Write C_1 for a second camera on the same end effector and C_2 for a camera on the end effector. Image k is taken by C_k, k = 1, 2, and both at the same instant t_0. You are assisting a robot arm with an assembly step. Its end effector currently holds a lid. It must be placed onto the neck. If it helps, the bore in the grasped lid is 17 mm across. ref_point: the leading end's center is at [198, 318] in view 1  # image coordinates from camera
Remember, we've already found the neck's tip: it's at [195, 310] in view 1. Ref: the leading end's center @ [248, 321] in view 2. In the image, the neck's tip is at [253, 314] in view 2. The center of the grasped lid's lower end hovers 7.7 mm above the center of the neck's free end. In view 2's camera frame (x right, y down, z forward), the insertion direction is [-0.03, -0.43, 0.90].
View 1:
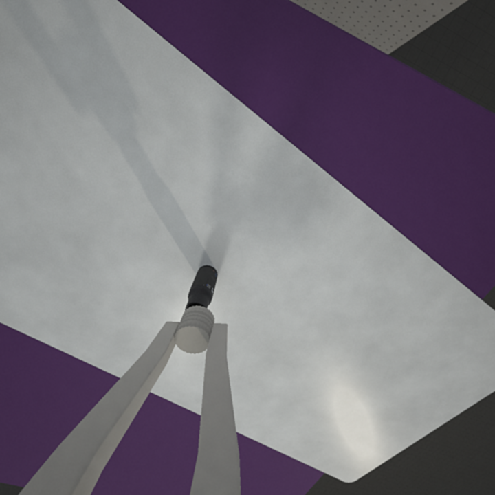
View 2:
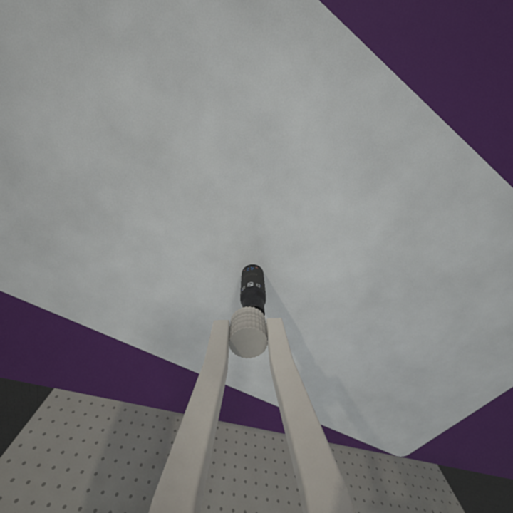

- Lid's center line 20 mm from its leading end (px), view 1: [192, 340]
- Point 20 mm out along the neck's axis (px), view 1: [189, 329]
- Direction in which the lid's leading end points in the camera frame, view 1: [0.02, -0.40, 0.92]
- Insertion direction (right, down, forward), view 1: [0.00, -0.37, 0.93]
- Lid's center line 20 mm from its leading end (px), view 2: [248, 343]
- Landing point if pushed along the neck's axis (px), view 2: [248, 313]
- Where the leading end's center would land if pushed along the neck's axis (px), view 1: [200, 312]
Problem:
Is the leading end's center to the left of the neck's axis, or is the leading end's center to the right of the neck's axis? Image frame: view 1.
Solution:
Right
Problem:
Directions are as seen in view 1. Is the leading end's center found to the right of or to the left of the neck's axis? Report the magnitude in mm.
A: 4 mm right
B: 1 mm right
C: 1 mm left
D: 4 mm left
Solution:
A
